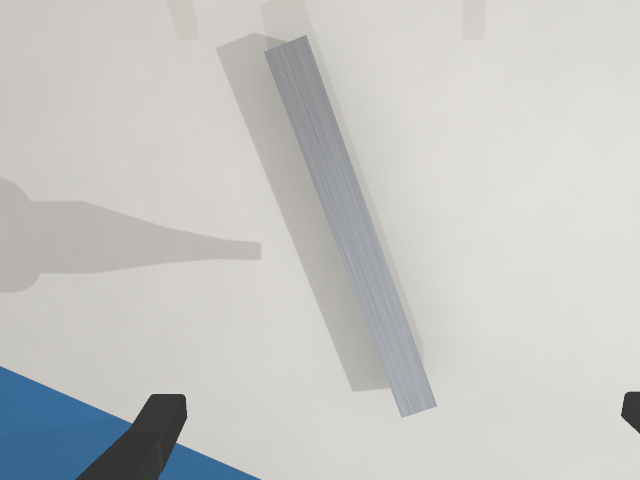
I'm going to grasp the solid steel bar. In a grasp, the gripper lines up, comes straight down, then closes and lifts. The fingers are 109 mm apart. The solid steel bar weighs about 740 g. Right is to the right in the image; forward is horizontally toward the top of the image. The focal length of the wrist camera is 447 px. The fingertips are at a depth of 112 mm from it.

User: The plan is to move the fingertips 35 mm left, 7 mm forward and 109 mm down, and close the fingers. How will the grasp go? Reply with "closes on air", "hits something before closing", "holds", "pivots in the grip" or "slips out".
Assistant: holds
